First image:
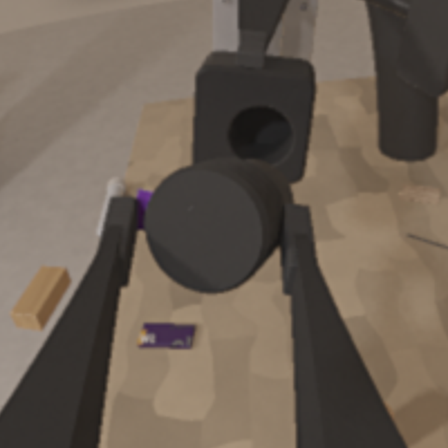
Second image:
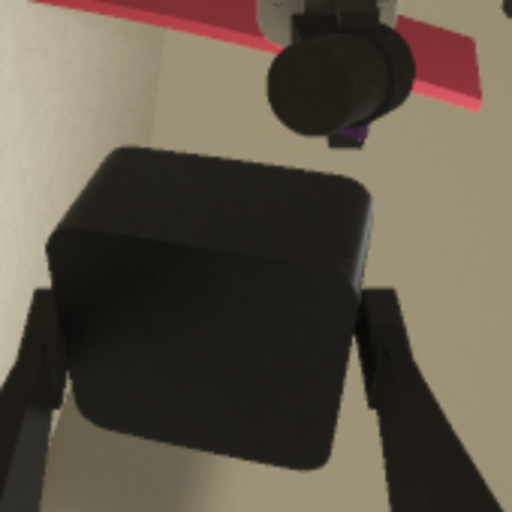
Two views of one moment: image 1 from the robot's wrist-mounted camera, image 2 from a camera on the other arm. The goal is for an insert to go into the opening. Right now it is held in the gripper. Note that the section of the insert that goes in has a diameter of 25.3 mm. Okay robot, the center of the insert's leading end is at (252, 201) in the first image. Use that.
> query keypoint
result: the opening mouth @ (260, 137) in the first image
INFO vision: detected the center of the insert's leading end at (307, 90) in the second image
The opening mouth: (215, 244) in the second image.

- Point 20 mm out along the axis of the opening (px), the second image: (240, 186)
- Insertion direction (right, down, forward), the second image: [-0.26, 0.65, -0.72]
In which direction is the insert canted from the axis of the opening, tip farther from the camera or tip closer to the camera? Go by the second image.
Closer
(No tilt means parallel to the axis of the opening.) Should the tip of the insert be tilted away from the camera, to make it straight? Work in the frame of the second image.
Yes
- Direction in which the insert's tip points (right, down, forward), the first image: [0.33, -0.15, 0.93]
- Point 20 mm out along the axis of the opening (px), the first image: (256, 157)
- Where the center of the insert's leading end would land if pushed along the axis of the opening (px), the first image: (266, 122)
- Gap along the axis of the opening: 65.6 mm
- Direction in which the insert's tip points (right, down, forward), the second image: [-0.54, 0.40, -0.74]
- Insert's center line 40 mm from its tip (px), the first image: (208, 228)
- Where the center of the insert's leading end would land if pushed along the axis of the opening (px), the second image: (251, 242)
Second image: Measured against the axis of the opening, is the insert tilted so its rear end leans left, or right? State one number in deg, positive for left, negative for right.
-21
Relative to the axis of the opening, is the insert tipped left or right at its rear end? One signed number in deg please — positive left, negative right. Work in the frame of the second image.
-21
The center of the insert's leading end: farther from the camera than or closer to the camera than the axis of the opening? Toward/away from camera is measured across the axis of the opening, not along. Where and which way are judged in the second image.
Closer
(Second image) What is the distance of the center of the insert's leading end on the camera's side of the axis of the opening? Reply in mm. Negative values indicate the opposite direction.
3.5
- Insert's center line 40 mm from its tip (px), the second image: (365, 69)
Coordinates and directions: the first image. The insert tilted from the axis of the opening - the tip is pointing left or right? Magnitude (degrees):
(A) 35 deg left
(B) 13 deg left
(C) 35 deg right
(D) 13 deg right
D
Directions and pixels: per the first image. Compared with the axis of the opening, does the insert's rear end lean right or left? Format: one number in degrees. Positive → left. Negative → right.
13
